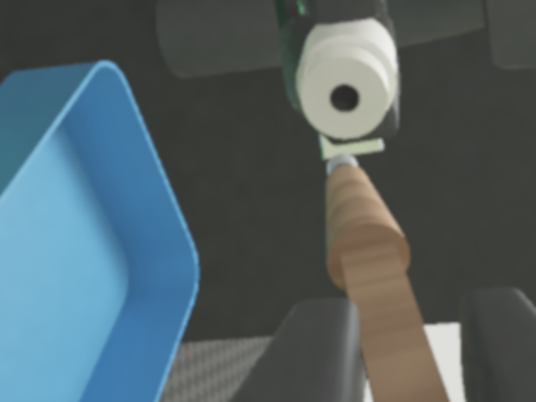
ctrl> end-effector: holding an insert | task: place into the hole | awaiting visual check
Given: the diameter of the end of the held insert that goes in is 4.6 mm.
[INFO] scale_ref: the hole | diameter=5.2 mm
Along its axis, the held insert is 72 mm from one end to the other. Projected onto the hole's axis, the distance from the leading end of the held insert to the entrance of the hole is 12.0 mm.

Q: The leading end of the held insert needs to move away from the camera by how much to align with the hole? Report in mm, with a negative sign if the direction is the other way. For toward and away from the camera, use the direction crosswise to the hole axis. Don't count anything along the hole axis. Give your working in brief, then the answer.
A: Tip at (341, 166), hole at (344, 98)
Gap along the axis ≈ 12.0 mm
Pushed straight in, it lands at (344, 136)
Its miss has a component of 37.5 px away from the camera
Scale that way ≈ 5.47 px/mm
Offset = 37.5 / 5.47 = 6.9 mm
So: -6.9
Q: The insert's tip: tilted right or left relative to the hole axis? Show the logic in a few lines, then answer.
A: Tip at (341, 166)
50 mm back along its center line: (403, 378)
If it were straight, that would be at (320, 377)
The difference has a component of 82.7 px right
At about 9.83 px/mm, that's 82.7 / 9.83 = 8.4 mm
Its back end leans asin(8.4 / 50) = 10° that way, so its tip points left
So: Left
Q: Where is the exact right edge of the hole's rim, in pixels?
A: (360, 100)
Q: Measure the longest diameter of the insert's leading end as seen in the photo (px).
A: 29 px
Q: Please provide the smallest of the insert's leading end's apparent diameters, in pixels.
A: 26 px
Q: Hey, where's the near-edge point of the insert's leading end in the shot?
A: (342, 152)
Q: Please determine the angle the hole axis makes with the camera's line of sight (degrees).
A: 21°
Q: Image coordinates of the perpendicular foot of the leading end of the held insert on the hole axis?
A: (341, 125)
